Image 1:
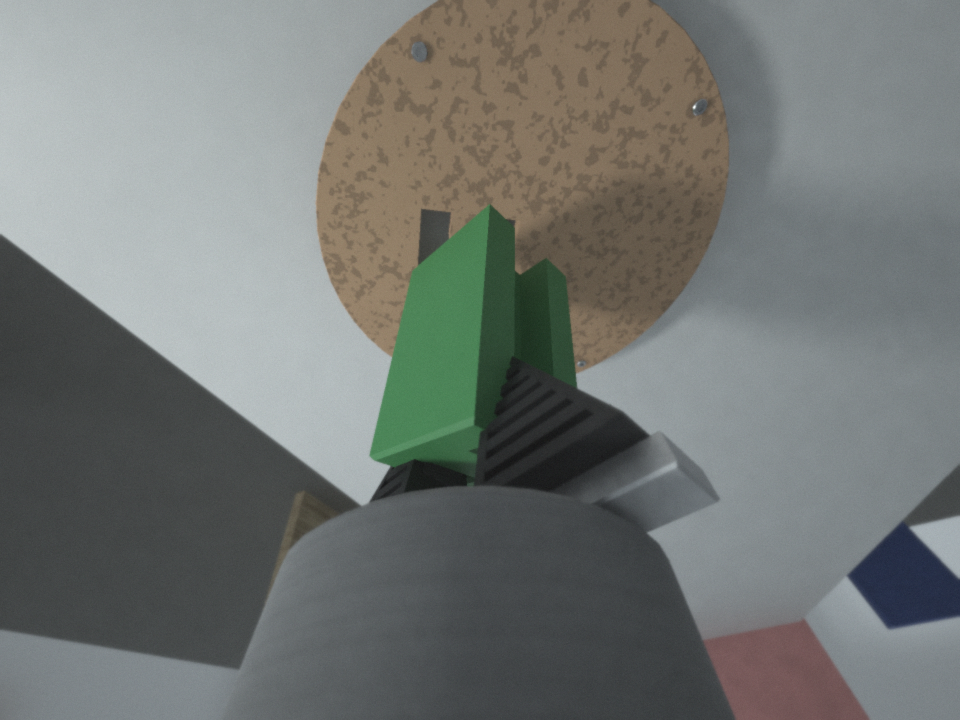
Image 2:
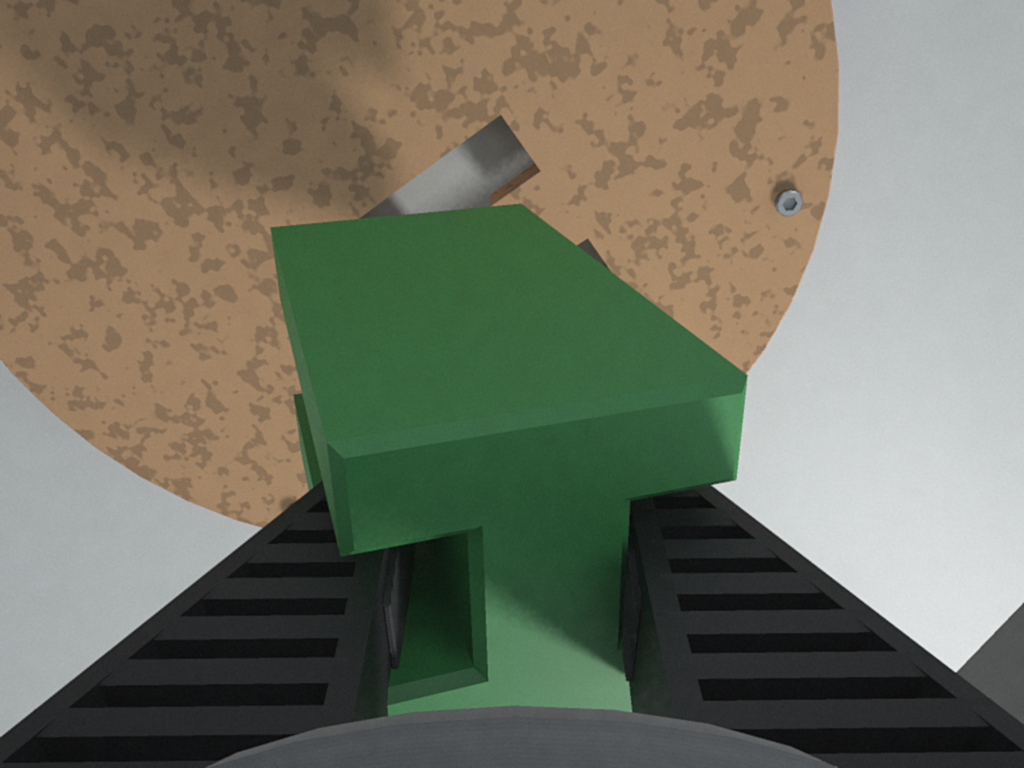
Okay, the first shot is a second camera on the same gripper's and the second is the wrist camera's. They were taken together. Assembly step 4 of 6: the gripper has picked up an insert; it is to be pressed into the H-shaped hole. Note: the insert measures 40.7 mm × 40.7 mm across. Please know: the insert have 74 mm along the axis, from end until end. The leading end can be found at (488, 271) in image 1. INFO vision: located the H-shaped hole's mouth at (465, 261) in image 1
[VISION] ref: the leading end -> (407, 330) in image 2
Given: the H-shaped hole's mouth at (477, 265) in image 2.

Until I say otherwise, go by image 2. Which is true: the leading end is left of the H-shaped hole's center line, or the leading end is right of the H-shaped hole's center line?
Left

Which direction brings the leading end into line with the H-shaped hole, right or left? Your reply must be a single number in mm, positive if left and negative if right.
-11

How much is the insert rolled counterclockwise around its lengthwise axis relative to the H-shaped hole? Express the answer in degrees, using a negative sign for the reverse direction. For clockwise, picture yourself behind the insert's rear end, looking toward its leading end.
-35

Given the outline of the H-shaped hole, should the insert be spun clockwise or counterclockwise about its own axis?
Counterclockwise

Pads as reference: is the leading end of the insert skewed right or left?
Left

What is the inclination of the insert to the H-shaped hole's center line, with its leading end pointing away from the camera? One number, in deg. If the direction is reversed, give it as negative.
7

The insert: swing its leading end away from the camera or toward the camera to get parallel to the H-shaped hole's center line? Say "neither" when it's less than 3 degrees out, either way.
Toward

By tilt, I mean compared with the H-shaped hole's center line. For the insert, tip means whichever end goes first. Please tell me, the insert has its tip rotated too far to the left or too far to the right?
Too far to the left.

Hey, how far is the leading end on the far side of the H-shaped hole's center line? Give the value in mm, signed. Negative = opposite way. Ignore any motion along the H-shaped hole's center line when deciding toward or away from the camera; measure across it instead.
3

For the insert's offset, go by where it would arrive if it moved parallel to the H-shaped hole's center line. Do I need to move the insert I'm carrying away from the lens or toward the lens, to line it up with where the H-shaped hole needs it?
I need to move it toward the lens.

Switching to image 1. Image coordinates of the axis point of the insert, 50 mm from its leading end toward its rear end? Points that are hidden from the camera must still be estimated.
(480, 387)

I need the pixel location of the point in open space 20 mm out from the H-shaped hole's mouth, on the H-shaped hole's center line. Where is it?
(469, 284)

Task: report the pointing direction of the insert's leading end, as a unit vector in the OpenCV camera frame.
[0.07, -0.83, 0.56]

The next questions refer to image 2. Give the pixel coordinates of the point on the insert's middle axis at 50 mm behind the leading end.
(488, 473)

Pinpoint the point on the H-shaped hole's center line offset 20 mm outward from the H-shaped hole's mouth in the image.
(474, 306)

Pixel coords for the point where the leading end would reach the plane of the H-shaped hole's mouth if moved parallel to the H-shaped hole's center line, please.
(420, 272)

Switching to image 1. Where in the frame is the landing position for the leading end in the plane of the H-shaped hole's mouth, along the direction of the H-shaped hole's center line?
(480, 241)

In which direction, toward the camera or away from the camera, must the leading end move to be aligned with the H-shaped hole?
Away

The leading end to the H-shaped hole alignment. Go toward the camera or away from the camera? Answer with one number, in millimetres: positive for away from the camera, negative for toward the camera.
8
